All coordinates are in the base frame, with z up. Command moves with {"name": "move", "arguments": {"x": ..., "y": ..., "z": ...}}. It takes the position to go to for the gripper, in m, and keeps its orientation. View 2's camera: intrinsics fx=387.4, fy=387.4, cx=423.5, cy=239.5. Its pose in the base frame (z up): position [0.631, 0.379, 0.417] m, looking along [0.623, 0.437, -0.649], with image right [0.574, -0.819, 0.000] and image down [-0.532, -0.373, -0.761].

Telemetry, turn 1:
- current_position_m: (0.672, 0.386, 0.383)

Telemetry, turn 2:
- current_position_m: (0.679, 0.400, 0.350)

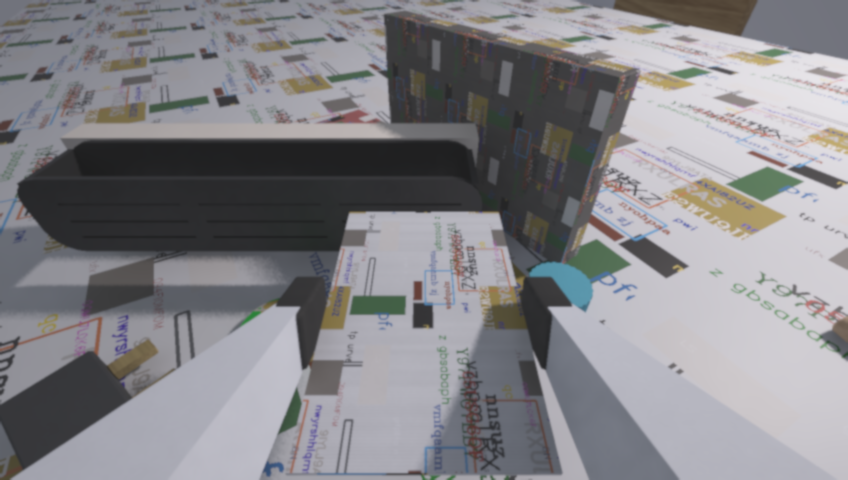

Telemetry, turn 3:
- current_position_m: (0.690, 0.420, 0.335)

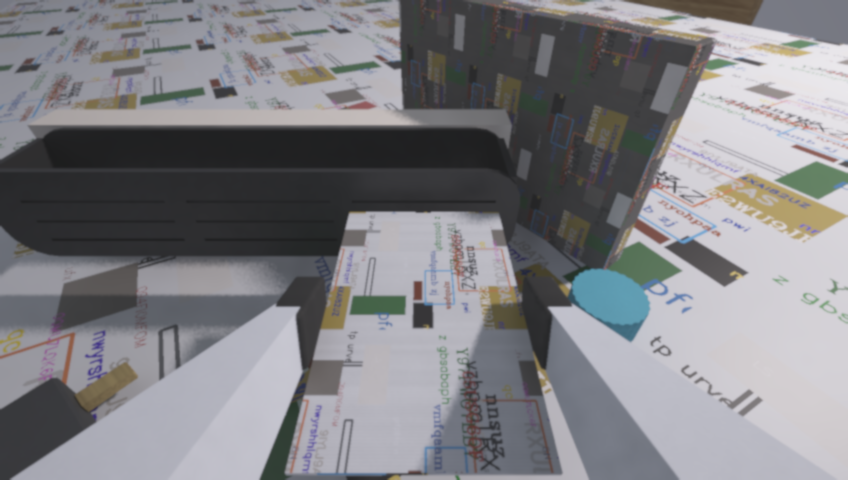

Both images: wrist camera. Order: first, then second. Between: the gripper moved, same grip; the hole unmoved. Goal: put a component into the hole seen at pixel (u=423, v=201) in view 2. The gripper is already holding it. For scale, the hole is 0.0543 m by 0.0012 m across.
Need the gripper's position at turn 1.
(0.672, 0.386, 0.383)

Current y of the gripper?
0.420 m

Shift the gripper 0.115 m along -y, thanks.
{"name": "move", "arguments": {"x": 0.690, "y": 0.305, "z": 0.335}}
